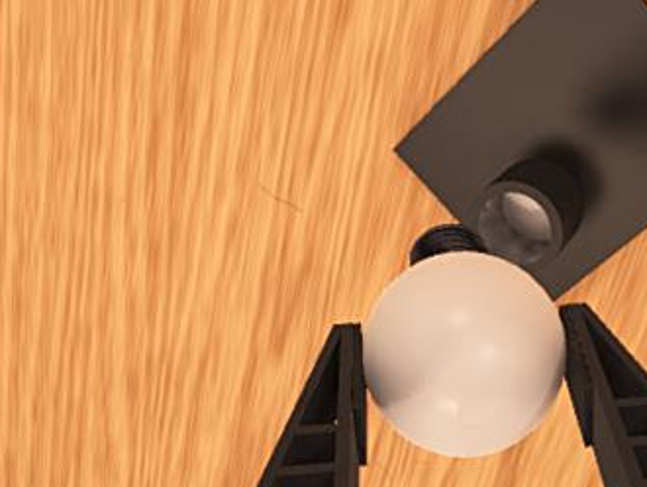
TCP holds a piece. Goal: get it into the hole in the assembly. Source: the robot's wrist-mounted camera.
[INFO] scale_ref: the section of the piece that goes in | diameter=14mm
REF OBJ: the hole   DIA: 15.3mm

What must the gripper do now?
Swing the piece's rear end 26.5° left and 2.5° up in the image, pivoting on its leading end. Shift the piece 1 mm right and 7 mm down in the image. Then push it straight in.
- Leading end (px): (449, 258)
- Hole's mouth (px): (514, 229)
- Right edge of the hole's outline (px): (551, 235)
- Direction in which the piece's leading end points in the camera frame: [-0.04, -0.49, 0.87]
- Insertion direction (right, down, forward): [0.41, -0.41, 0.81]
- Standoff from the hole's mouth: 33 mm
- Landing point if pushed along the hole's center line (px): (513, 196)
